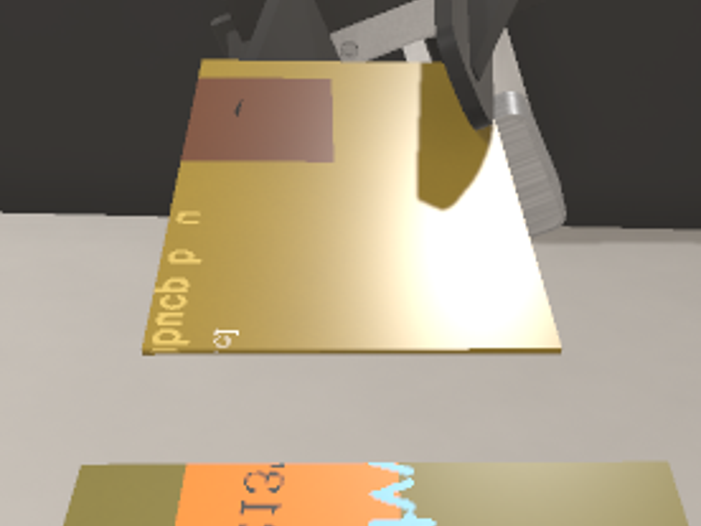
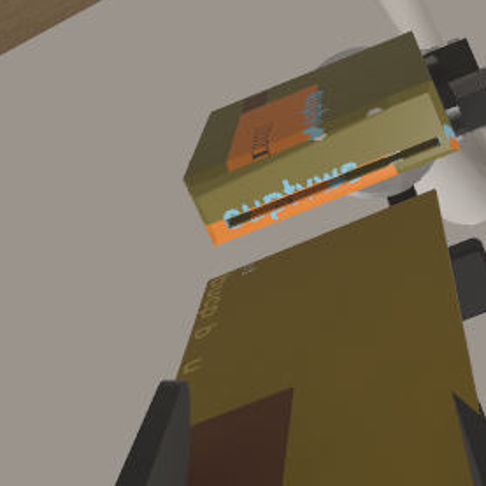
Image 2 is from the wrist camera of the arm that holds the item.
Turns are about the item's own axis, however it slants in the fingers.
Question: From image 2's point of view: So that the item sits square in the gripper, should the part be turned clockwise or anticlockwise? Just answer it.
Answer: Clockwise
